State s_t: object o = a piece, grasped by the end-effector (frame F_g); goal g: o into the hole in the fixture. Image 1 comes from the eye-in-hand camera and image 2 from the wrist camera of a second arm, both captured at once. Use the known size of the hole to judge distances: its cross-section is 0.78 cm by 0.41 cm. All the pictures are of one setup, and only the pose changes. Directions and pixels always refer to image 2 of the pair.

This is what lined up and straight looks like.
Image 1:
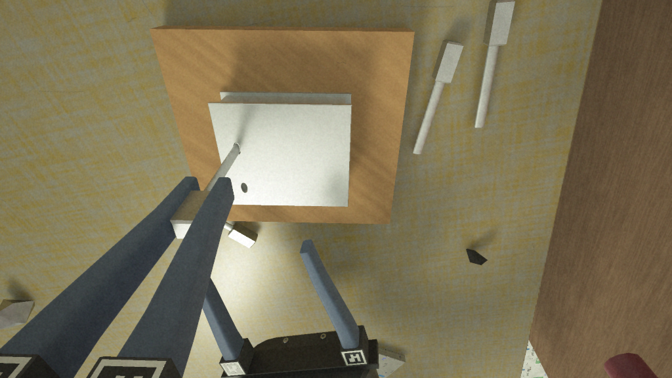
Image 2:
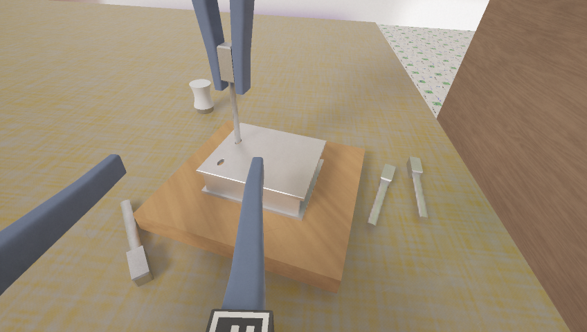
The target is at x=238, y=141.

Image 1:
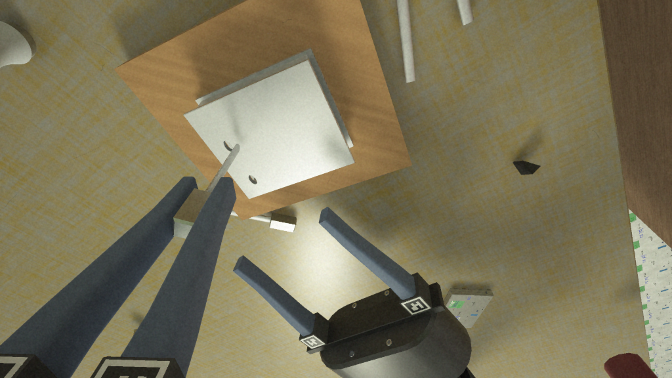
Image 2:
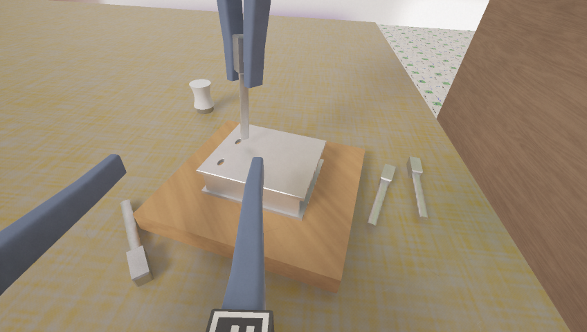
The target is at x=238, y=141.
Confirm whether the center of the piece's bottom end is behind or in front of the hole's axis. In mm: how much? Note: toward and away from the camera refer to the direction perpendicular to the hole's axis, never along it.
in front, 5 mm

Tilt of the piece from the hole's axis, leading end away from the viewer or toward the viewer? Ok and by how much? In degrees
toward, 5°

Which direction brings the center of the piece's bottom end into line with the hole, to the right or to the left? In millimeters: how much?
left, 6 mm
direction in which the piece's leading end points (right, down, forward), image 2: [-0.08, 0.82, 0.57]

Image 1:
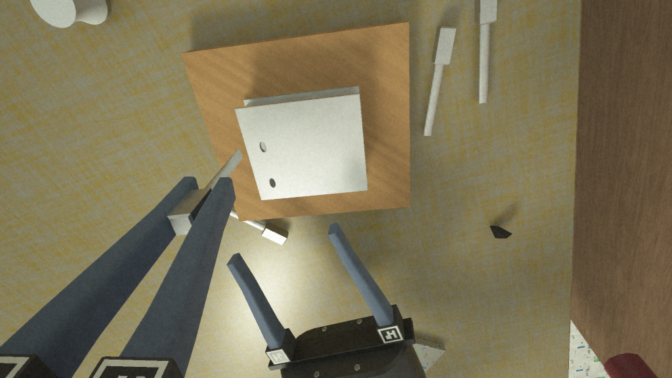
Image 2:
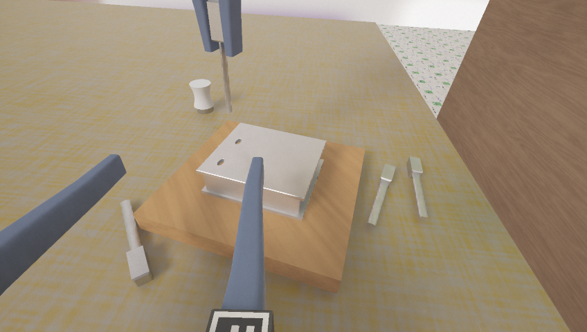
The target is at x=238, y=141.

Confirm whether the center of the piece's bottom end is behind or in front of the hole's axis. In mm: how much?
behind, 9 mm

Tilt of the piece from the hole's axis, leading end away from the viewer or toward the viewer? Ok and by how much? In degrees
toward, 2°

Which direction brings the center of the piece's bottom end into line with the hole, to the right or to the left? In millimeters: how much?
right, 4 mm
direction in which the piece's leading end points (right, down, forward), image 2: [-0.06, 0.79, 0.61]
